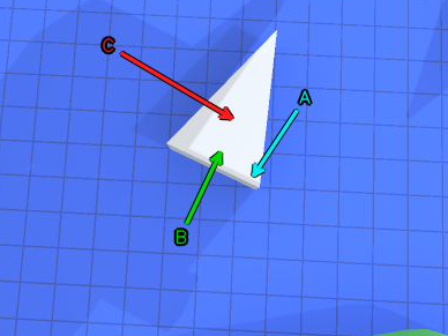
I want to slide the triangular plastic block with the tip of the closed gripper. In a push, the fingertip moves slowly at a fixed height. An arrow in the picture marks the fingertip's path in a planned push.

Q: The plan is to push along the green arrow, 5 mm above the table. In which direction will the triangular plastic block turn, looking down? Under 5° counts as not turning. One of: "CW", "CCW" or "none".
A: none
